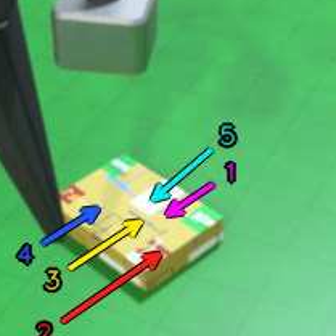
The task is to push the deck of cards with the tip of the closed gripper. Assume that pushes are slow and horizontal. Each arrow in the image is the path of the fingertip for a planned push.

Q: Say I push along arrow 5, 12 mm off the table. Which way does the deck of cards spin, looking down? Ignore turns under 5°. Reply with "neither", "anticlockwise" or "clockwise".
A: neither
